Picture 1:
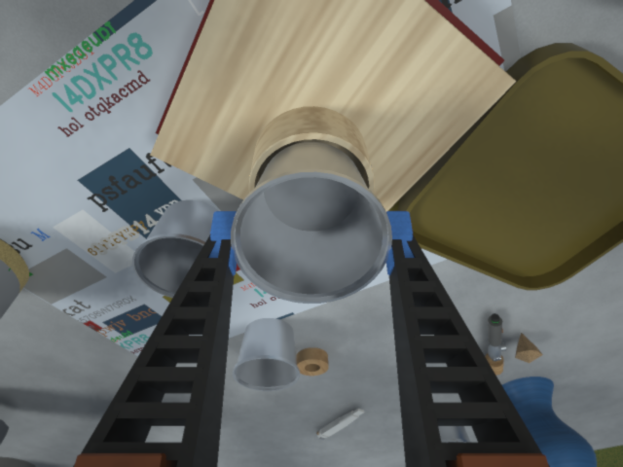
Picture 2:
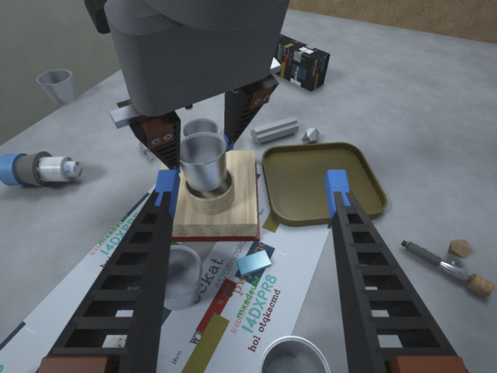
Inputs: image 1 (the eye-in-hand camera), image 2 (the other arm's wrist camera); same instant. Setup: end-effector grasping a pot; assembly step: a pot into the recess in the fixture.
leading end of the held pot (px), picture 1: (311,190)
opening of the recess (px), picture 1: (311,191)
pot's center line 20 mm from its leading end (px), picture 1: (311,217)
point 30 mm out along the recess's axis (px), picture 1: (313,244)
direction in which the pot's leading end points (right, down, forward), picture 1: [0.00, -0.56, 0.83]
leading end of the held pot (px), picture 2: (207,177)
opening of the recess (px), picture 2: (208,180)
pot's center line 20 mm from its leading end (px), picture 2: (203,161)
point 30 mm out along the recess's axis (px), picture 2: (205,158)
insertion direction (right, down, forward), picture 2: [-0.02, 0.66, 0.75]
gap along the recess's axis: 3 mm
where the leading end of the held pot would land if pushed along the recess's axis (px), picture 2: (207,179)
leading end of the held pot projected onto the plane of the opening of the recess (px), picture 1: (311,186)
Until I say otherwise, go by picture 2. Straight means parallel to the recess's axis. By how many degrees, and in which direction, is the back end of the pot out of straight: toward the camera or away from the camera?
6.4°, away from the camera
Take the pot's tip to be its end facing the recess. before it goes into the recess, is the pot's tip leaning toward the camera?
yes
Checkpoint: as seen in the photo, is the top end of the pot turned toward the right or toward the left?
left
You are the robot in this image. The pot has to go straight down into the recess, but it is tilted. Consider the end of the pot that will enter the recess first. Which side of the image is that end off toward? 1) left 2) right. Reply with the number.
2
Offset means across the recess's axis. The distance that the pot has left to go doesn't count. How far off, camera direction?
2 mm too far from the camera.
